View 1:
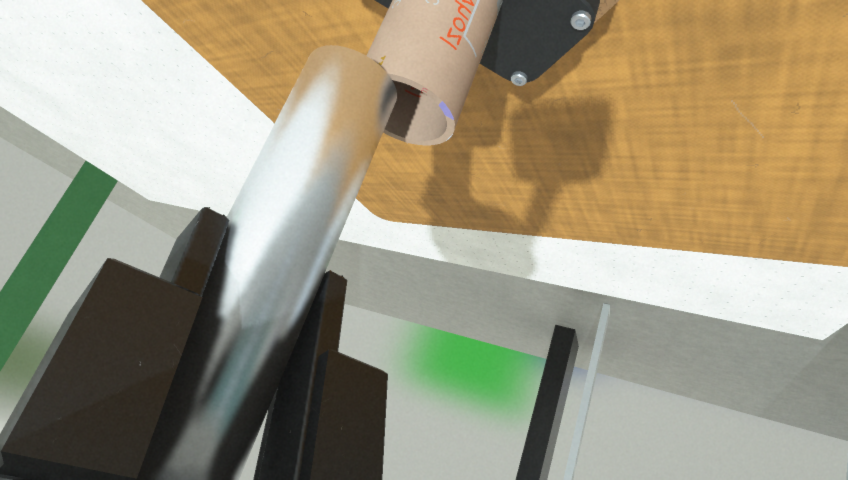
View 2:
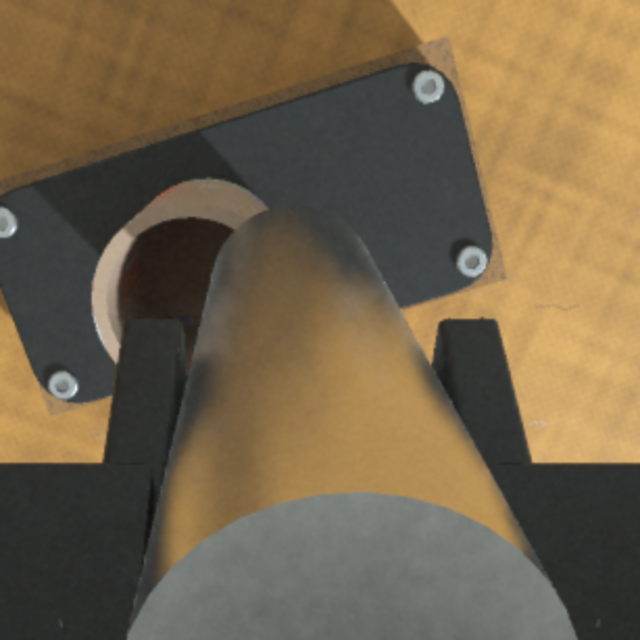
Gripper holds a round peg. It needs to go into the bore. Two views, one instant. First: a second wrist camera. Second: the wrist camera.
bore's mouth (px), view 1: [402, 112]
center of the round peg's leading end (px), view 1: [352, 82]
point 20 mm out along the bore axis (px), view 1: [377, 171]
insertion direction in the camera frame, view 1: [0.33, -0.89, 0.32]
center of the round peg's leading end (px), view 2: [293, 288]
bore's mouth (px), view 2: [191, 303]
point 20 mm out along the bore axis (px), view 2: [181, 330]
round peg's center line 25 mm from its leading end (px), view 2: [298, 328]
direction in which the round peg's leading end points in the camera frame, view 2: [0.00, -0.32, 0.95]
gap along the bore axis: 0.6 mm
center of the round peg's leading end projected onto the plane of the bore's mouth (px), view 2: [293, 287]
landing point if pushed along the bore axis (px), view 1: [353, 80]

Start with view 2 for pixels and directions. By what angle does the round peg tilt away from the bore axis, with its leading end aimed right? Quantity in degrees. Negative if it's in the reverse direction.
0

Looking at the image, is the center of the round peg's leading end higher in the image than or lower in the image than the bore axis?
higher

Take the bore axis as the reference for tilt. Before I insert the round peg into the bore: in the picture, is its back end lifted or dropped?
Dropped
